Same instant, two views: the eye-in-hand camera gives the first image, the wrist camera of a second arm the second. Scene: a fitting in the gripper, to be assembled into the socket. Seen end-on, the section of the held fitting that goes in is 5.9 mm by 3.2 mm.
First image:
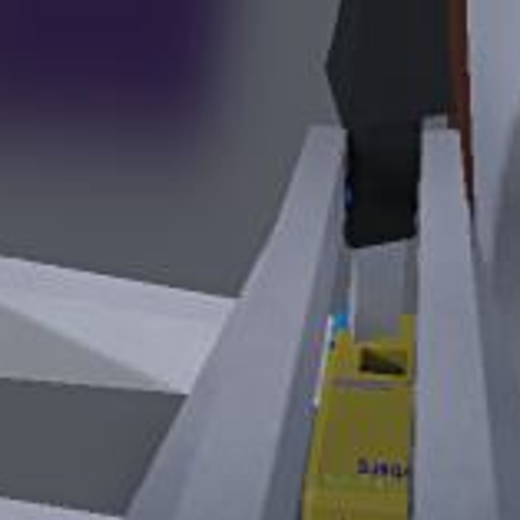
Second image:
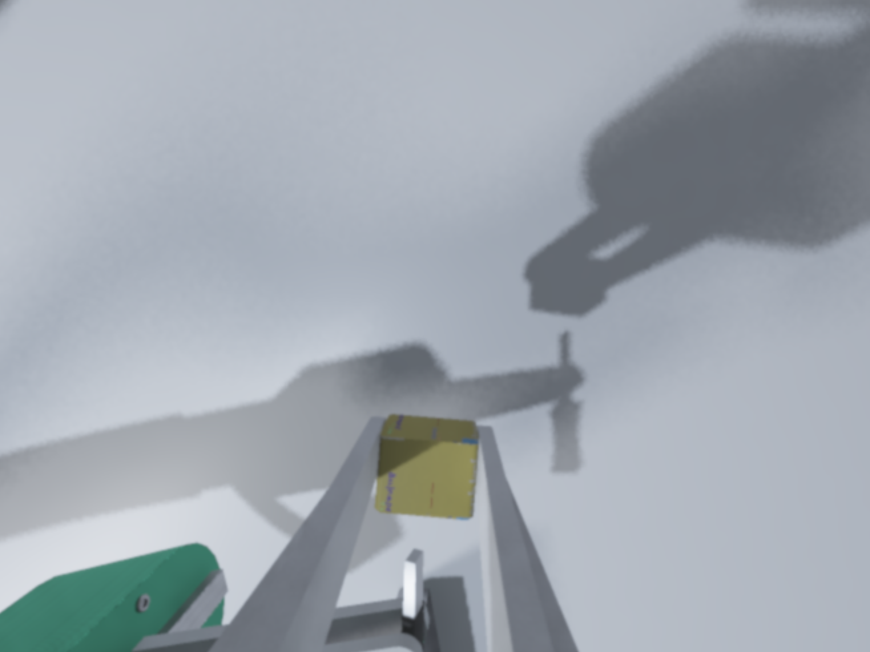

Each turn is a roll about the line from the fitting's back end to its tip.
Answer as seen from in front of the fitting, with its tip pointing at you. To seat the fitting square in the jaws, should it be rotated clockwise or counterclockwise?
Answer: counterclockwise
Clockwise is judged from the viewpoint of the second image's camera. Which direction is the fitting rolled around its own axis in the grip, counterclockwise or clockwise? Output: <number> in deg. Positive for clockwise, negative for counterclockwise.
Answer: 17
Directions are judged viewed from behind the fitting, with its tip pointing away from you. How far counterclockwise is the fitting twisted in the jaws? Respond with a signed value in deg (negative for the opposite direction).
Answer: 17
